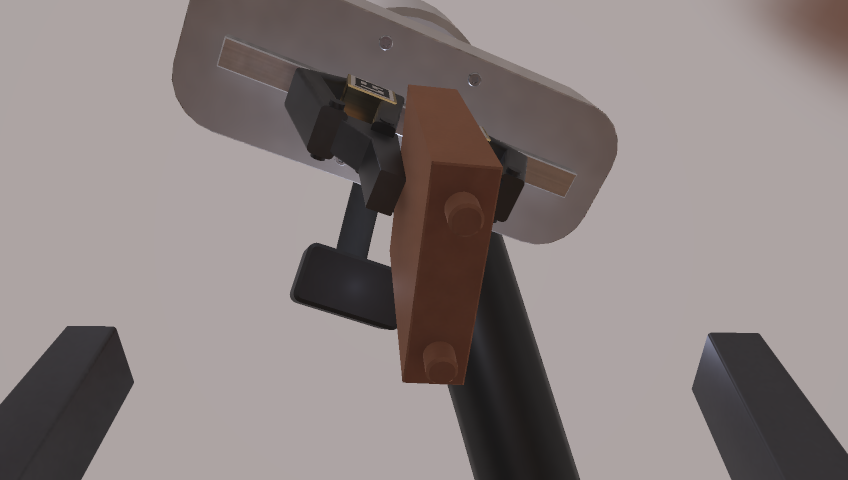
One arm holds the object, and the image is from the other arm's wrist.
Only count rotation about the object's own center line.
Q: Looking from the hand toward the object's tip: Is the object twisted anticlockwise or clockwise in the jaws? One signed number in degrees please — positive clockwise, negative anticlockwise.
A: +16
